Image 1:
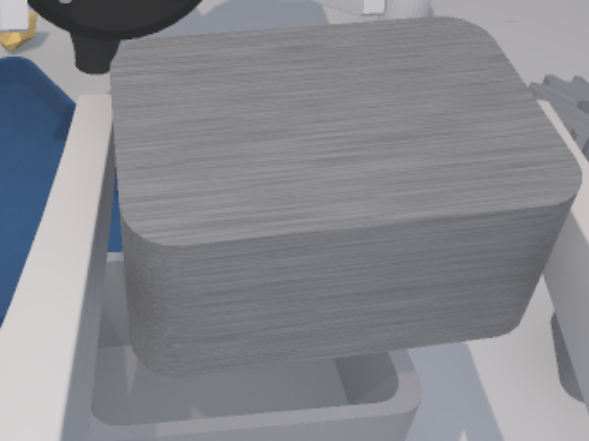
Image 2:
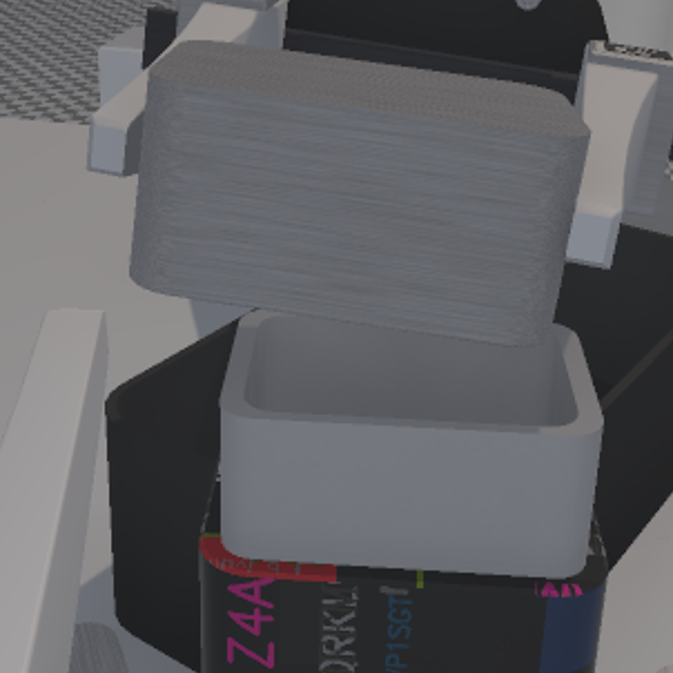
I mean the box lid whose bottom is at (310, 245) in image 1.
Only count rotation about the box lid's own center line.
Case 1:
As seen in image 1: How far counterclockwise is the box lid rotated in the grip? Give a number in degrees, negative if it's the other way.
8
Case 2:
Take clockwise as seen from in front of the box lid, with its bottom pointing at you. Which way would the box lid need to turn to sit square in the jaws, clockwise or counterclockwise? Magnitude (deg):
Counterclockwise, 8°
